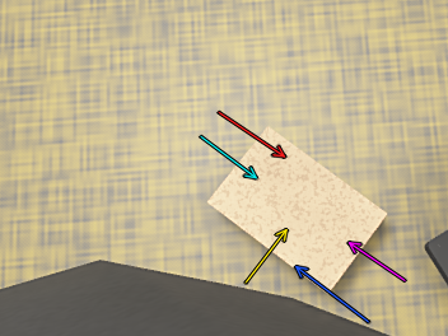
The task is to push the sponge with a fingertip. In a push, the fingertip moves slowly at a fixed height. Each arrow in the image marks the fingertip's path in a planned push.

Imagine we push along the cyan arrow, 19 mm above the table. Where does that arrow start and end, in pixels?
From [200, 136] to [255, 177]

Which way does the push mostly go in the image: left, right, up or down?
right

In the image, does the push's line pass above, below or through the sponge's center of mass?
Through it

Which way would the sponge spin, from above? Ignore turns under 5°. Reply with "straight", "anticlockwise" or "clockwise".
straight
